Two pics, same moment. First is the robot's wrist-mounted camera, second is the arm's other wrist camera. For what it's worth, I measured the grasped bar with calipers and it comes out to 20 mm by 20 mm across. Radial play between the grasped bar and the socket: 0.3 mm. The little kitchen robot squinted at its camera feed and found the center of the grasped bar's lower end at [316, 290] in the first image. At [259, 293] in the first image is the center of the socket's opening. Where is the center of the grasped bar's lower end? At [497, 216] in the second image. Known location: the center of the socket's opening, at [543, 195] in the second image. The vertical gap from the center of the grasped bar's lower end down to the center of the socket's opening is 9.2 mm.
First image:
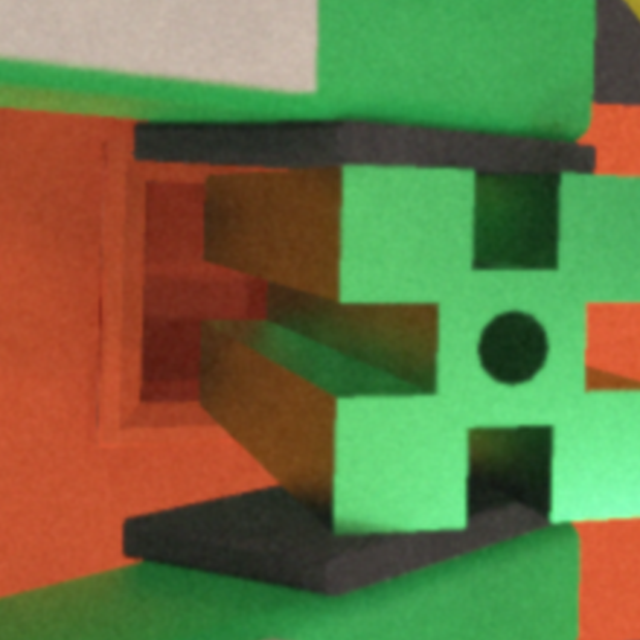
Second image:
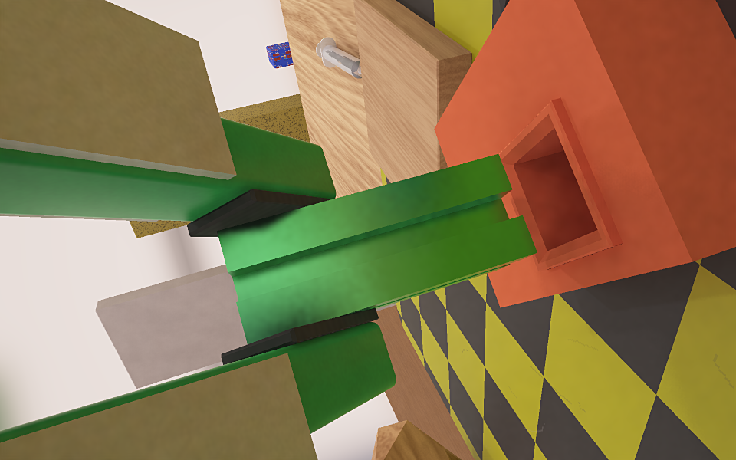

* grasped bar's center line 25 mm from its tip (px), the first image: [386, 311]
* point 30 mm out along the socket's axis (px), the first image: [327, 318]
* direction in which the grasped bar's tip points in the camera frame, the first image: [-0.39, -0.01, 0.92]
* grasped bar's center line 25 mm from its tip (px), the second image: [383, 250]
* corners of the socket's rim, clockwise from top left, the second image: [505, 167], [547, 128], [591, 231], [539, 253]
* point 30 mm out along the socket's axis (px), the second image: [405, 236]
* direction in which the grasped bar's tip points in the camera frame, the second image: [0.94, -0.27, 0.19]
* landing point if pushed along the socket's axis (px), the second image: [537, 204]
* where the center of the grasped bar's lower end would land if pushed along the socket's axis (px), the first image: [296, 284]
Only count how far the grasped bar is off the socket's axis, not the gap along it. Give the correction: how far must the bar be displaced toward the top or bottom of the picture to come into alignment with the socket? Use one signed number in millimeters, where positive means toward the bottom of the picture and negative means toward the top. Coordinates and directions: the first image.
+0.7 mm
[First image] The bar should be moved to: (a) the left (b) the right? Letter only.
a
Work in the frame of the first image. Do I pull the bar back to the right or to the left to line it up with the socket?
left
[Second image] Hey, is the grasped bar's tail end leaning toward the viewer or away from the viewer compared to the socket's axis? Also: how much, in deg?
0°
